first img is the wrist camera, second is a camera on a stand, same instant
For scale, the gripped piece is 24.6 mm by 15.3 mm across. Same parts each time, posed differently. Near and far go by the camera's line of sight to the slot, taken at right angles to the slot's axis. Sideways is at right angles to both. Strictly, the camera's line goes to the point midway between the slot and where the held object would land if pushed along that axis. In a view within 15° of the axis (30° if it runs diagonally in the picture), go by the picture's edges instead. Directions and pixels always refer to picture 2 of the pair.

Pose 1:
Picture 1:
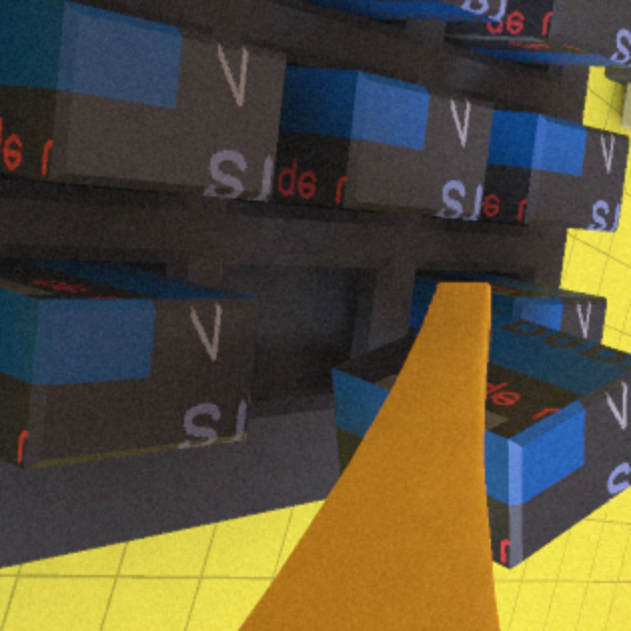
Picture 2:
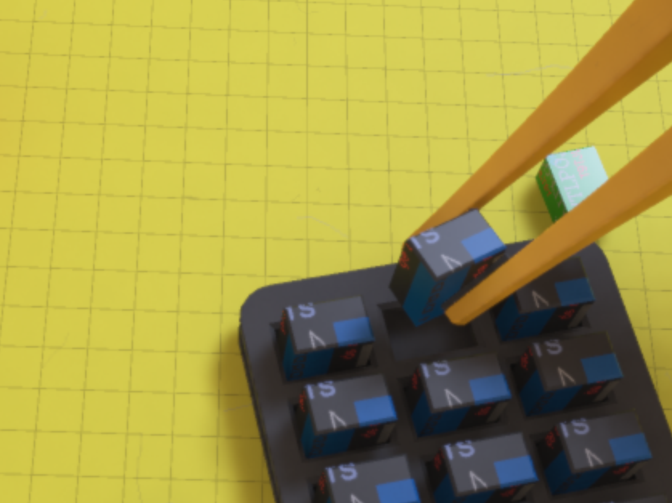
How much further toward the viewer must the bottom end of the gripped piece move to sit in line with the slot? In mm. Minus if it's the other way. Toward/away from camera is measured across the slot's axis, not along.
2.3
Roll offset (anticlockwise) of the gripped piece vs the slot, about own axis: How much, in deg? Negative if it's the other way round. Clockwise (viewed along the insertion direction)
17
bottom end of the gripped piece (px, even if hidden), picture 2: x=435, y=292

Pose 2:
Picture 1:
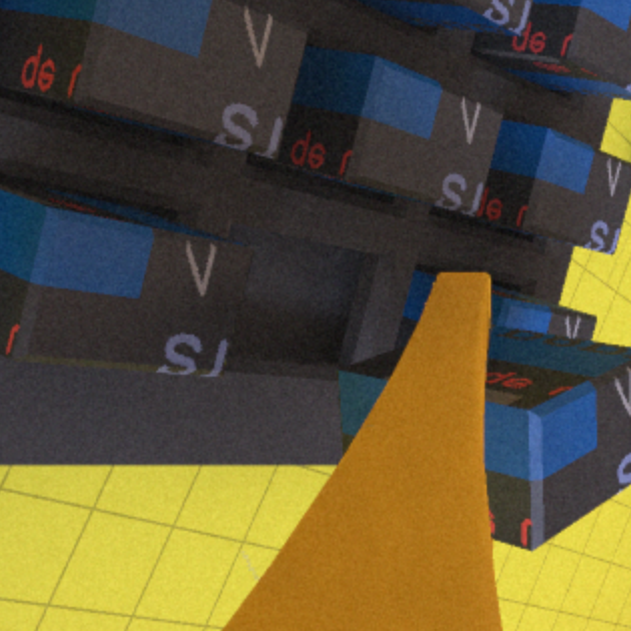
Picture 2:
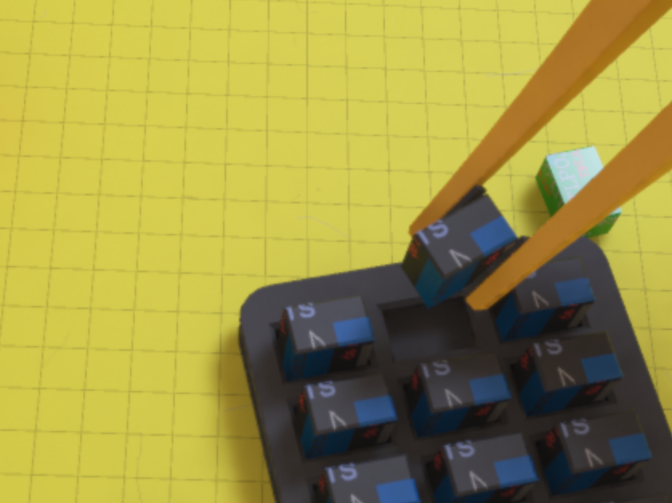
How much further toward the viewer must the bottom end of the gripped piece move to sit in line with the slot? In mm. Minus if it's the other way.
6.7
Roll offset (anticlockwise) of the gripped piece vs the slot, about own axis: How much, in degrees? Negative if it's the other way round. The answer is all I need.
18
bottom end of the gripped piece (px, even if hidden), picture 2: x=448, y=268
